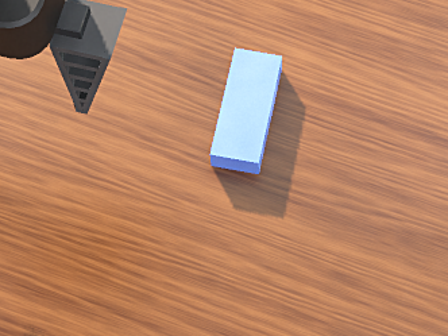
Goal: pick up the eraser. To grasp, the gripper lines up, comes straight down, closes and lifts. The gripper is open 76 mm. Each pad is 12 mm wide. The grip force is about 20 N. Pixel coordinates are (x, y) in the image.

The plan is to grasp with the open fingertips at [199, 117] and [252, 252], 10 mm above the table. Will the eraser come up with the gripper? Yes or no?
No
